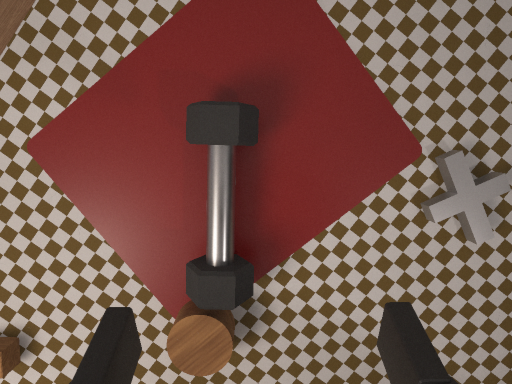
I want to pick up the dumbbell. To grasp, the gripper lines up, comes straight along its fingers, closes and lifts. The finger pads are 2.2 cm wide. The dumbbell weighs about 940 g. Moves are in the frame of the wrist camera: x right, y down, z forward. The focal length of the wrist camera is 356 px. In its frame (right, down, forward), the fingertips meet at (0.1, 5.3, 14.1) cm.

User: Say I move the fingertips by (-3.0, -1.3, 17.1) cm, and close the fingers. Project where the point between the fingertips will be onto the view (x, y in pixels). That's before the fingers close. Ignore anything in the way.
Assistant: (223, 237)

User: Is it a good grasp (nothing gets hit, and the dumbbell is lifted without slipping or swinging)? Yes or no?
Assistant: Yes

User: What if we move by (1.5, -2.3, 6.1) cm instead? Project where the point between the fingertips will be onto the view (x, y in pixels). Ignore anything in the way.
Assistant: (285, 244)

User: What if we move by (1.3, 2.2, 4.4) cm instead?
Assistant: (283, 337)

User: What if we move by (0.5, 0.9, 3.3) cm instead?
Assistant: (268, 320)

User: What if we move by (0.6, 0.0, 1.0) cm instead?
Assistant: (271, 317)

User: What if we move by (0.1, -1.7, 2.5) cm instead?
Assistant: (261, 270)

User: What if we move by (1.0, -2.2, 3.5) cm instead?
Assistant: (278, 255)

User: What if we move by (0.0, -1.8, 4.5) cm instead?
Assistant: (258, 260)

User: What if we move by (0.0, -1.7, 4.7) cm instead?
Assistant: (258, 260)
